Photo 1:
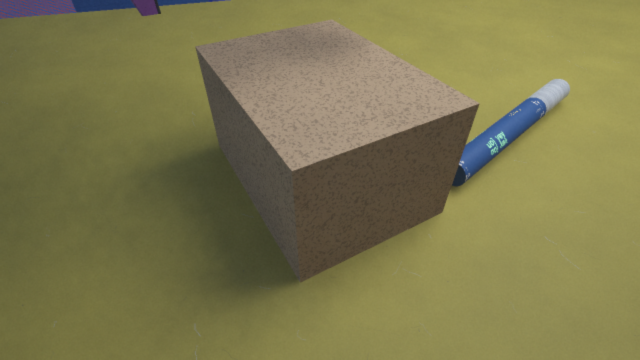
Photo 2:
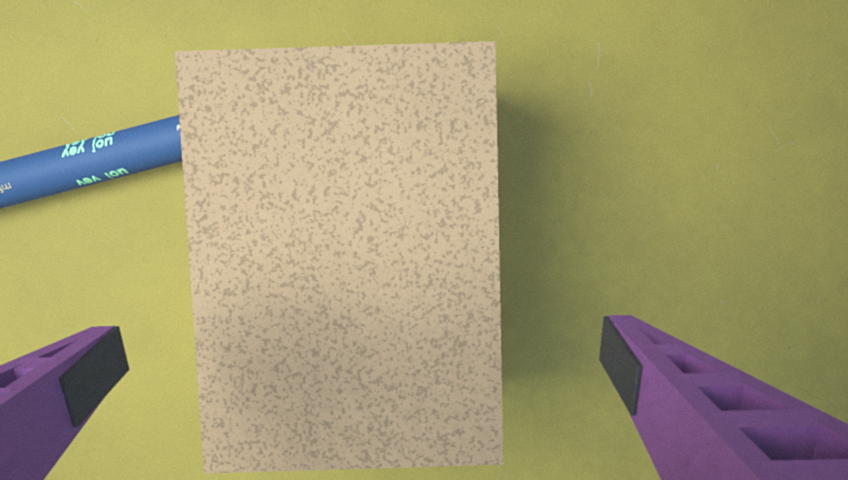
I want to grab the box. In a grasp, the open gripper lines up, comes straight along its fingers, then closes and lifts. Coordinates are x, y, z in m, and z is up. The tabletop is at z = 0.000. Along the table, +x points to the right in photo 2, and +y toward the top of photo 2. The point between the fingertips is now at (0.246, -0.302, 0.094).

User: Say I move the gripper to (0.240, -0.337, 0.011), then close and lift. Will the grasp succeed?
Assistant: Yes.

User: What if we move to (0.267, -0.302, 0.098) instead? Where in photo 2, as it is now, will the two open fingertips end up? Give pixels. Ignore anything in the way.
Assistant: (217, 353) and (709, 342)

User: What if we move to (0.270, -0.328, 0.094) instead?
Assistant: (242, 463) and (709, 453)

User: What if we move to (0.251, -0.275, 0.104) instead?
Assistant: (115, 224) and (649, 213)

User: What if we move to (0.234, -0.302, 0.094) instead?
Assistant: (72, 347) and (547, 337)
